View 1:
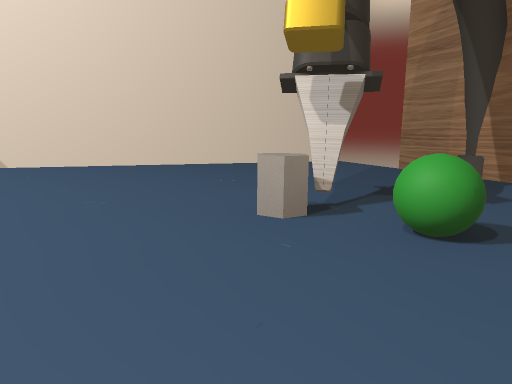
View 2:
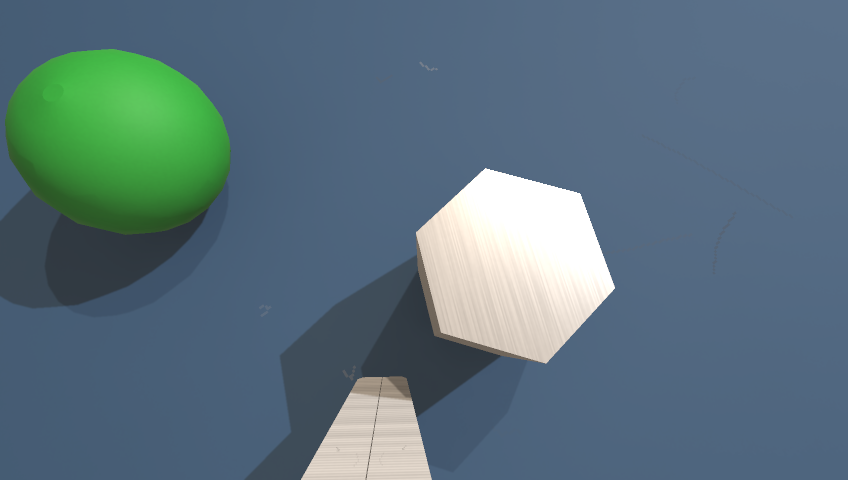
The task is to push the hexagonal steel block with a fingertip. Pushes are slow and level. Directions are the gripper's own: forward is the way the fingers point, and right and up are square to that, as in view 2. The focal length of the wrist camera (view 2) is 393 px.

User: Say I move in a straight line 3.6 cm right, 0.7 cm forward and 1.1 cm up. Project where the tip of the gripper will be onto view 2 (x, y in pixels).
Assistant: [520, 327]

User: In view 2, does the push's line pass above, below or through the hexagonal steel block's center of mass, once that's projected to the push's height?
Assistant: Below it

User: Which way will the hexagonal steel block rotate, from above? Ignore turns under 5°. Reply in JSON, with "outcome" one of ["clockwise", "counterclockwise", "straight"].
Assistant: {"outcome": "counterclockwise"}
